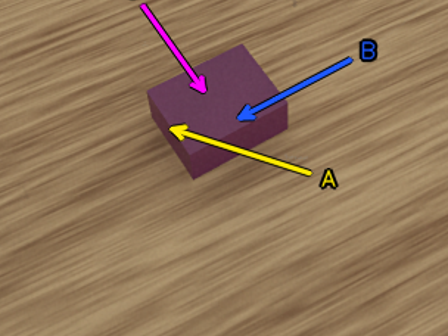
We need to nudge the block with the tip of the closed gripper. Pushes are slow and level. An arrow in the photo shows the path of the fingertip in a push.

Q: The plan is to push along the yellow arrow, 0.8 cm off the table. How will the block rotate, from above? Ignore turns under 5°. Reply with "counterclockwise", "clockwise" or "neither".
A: clockwise

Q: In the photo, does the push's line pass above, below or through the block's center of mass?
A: Below it
